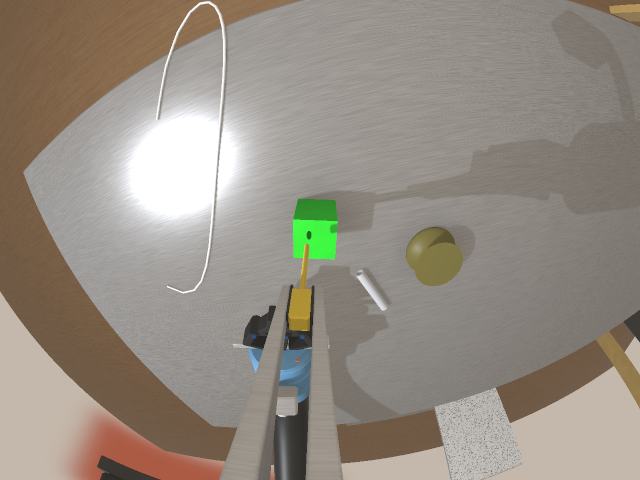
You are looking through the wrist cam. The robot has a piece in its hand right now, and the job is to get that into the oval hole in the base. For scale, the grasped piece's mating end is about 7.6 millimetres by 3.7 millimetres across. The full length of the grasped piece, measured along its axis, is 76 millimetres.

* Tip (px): (306, 247)
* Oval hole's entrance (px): (309, 235)
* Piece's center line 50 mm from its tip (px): (302, 292)
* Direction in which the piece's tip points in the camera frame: [0.01, -0.49, 0.87]
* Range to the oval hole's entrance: 22.2 cm
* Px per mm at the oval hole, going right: 1.2
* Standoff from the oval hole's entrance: 23 mm
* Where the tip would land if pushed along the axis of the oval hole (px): (308, 233)

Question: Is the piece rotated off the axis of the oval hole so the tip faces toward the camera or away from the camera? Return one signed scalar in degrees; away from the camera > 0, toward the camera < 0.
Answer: 0

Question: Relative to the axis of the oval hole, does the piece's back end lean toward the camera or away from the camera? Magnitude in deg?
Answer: 0°

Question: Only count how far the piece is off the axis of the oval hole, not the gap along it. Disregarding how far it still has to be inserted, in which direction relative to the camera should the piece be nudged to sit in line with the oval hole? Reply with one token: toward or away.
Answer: away

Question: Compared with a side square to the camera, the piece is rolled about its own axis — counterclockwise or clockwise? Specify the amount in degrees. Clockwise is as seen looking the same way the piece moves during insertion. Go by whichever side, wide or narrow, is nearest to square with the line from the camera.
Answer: Hard to tell from this view: somewhere between 20° clockwise and 9° counterclockwise. A closer look or another angle would help.

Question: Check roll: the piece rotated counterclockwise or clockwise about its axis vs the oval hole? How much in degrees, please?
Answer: Unclear from this view: somewhere between 12° clockwise and 16° counterclockwise. I'd look again from closer, or from another side.
